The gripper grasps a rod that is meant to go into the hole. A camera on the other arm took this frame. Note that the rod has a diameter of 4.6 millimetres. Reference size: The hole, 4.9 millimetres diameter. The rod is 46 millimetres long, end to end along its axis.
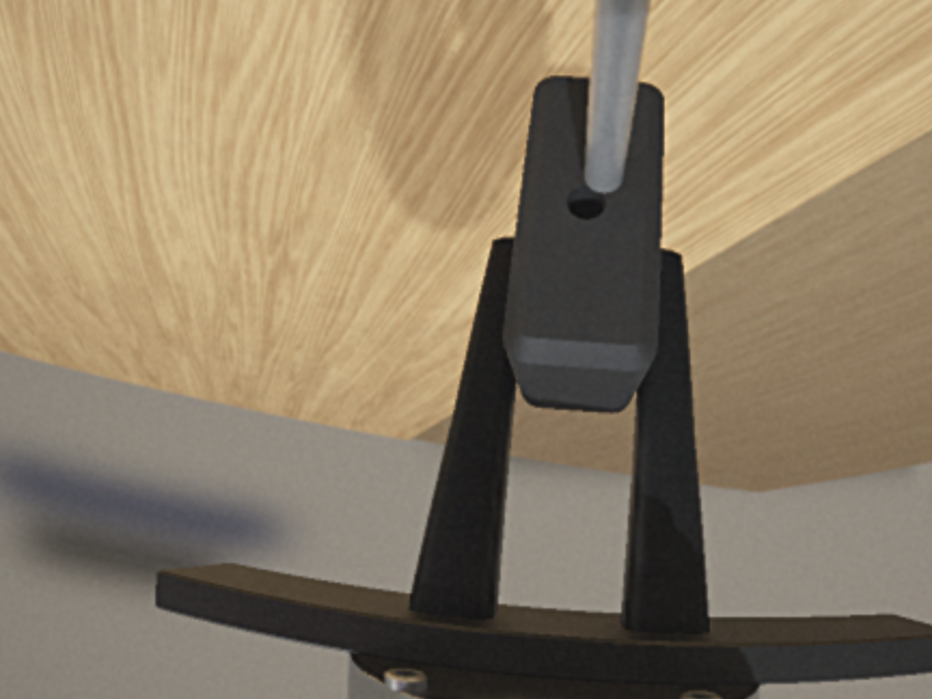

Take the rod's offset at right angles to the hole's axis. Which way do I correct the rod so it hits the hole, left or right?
left

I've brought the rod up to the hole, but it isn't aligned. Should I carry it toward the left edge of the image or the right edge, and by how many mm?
The left edge, 1.8 mm

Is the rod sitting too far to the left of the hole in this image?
No

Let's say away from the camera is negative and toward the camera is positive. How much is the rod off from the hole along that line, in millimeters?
-2.3 mm

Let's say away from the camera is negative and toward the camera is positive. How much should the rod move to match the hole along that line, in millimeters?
+2.3 mm

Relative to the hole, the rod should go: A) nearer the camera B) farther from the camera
A
